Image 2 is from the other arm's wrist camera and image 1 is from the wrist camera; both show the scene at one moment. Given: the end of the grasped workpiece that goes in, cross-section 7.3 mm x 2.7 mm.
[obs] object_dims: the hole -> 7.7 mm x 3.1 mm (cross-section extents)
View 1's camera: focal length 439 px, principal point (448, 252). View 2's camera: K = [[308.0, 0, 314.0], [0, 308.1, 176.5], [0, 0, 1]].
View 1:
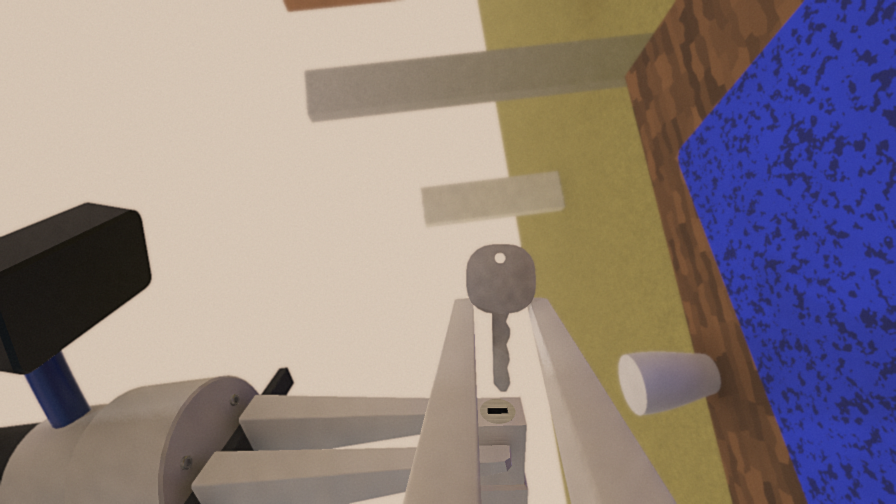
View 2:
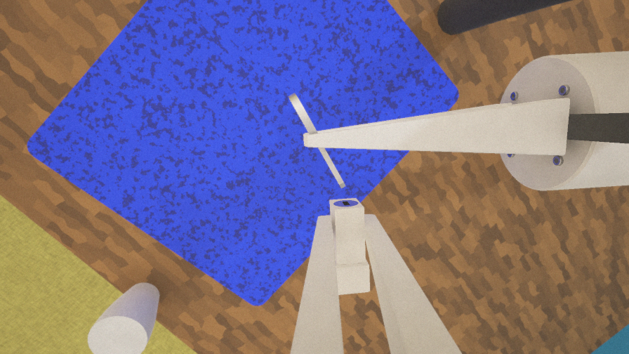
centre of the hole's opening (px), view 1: (497, 411)
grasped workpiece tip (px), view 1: (503, 391)
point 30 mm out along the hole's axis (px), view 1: (498, 343)
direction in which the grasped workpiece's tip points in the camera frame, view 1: [0.02, 1.00, -0.07]
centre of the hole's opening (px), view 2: (345, 203)
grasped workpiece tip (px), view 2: (343, 186)
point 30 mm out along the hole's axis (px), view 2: (343, 147)
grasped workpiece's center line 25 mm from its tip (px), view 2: (320, 146)
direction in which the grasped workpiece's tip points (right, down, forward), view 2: [0.49, 0.85, 0.18]
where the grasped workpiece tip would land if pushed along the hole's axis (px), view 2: (343, 202)
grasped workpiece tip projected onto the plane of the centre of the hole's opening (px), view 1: (502, 409)
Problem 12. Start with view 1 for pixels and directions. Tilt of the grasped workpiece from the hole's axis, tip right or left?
right
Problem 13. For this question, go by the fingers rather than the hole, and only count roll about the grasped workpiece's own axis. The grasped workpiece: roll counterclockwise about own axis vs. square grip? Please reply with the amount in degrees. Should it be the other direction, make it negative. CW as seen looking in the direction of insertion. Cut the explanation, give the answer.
0
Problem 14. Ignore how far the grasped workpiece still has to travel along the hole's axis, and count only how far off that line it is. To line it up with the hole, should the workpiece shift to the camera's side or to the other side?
the camera's side
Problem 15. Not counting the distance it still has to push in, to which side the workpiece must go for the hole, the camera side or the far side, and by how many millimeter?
To the camera side, 1.0 mm.
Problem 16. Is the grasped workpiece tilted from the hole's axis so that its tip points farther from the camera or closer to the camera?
closer
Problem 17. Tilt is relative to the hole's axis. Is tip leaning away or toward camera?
toward
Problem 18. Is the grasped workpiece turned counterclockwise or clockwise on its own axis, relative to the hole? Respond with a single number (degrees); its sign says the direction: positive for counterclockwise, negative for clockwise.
-2
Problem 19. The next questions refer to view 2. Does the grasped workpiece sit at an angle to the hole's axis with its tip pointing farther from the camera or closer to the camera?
farther
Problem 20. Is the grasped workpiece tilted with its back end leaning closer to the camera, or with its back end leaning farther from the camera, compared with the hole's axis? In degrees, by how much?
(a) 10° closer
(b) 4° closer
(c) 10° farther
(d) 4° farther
b
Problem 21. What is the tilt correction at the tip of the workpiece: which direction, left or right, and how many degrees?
Left, 26°
